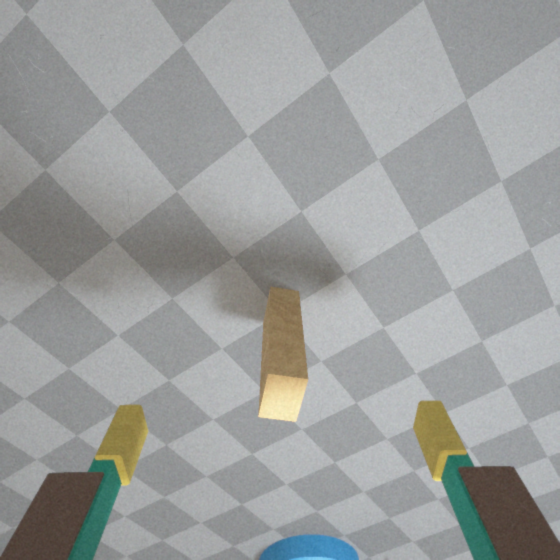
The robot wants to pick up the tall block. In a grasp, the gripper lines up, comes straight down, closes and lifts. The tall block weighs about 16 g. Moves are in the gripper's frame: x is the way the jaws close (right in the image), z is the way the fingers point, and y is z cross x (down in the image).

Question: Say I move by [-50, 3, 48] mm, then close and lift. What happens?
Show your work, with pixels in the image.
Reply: Open fingertips: [73, 345] and [278, 342]
Their height above the table: 35 mm
Way in: a finger hits the tall block at [281, 406].
Answer: A finger hits the tall block on the way in.

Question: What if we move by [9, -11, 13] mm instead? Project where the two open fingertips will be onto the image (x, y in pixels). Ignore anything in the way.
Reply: [174, 371] and [432, 367]

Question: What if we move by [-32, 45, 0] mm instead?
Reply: [88, 496] and [321, 492]
